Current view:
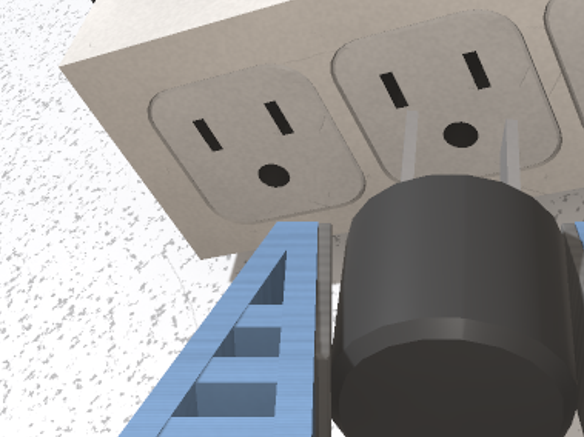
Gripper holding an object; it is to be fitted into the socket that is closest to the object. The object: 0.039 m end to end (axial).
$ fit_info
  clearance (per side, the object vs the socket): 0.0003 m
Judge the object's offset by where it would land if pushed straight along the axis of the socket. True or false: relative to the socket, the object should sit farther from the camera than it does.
True
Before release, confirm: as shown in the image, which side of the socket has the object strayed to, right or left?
Right
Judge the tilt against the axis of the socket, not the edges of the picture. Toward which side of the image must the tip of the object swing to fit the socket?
Right
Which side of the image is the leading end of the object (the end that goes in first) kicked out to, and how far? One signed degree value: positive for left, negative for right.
2°
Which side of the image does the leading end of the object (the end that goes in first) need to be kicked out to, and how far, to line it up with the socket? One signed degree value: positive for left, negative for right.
-2°
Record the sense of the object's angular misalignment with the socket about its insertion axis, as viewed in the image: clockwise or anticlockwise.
clockwise
